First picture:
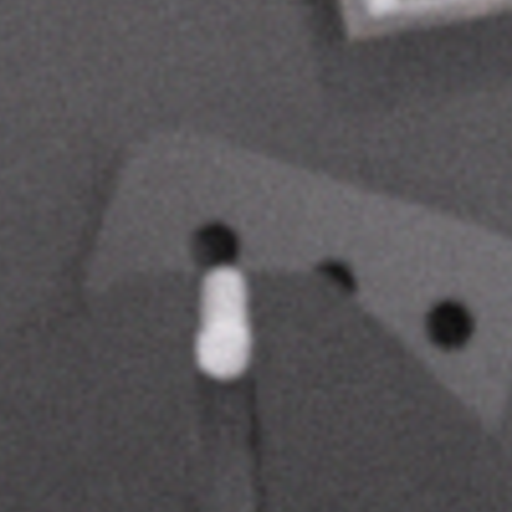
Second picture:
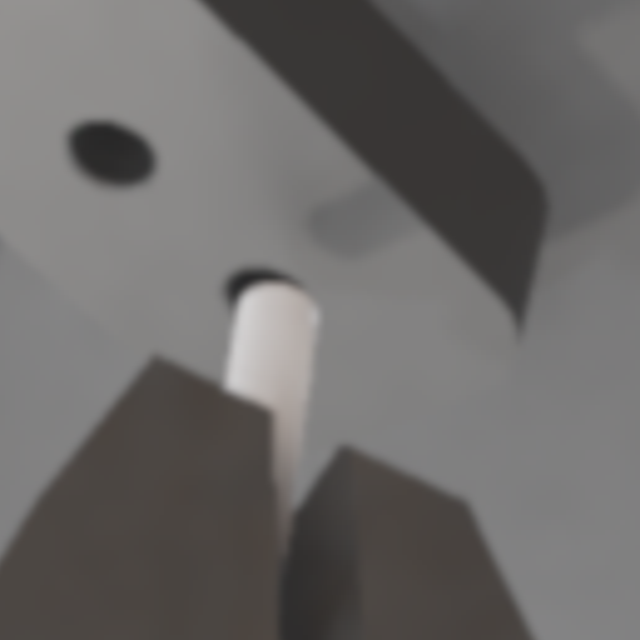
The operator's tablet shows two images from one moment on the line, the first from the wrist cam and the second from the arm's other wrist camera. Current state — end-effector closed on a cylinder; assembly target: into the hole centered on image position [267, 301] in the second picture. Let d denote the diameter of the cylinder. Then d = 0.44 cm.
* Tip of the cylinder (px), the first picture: (222, 289)
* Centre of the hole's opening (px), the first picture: (215, 246)
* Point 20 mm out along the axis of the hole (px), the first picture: (228, 235)
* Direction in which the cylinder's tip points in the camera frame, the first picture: [0.04, -0.03, 1.00]
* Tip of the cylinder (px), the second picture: (278, 311)
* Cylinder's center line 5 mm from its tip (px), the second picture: (269, 372)
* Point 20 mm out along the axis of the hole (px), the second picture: (176, 573)
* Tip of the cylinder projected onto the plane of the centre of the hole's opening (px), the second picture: (297, 255)
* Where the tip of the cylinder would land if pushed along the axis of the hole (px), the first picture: (220, 290)
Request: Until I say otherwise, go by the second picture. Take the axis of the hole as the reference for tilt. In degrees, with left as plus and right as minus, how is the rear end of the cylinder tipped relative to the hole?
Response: -6°
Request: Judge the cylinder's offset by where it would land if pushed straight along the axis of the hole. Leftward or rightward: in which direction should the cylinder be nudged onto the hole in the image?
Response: Leftward
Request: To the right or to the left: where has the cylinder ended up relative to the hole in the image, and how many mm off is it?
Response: To the right, 0.8 mm
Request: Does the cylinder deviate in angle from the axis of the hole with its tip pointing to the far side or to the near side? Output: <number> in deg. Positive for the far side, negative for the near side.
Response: 9
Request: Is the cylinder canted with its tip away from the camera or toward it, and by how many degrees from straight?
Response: Tip away from the camera, 9°
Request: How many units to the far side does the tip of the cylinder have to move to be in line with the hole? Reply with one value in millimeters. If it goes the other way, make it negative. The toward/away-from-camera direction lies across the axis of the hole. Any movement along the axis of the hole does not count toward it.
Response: 4.7
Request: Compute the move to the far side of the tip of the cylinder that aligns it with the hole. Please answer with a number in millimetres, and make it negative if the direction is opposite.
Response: 4.7
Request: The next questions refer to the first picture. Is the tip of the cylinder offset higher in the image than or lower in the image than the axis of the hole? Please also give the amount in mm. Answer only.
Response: Lower, 4.7 mm
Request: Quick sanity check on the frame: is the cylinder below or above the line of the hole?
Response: Below
